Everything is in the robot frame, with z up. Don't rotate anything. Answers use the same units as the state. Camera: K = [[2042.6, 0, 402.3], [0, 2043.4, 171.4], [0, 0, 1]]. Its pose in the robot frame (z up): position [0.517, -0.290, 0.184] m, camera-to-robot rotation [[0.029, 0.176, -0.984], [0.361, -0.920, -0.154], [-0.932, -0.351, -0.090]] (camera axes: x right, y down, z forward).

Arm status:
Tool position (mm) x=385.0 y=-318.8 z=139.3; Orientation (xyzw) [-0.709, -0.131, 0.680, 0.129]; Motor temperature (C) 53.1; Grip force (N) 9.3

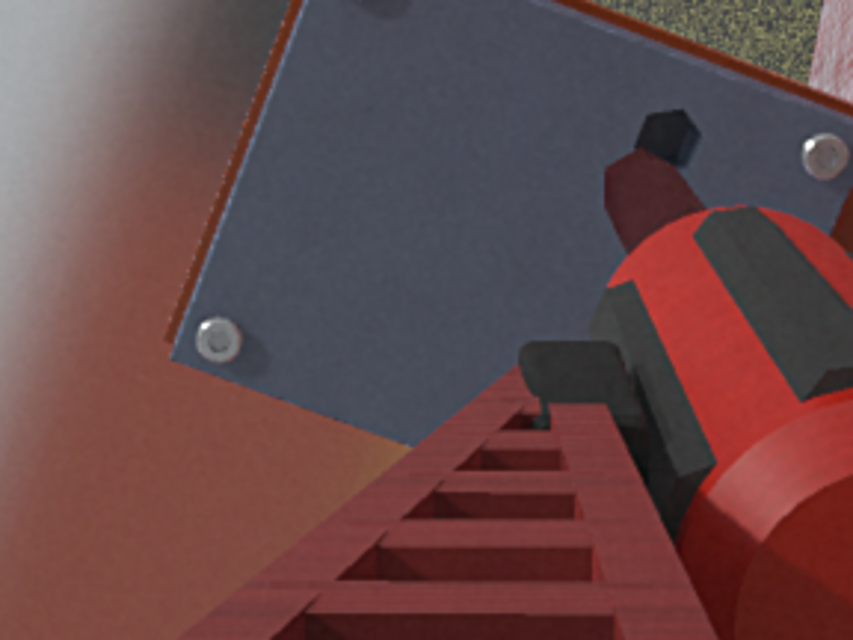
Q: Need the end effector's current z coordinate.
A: 139.3 mm
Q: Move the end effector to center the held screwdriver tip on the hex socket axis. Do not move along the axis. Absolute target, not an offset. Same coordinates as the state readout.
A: x=385.0 y=-316.4 z=130.2
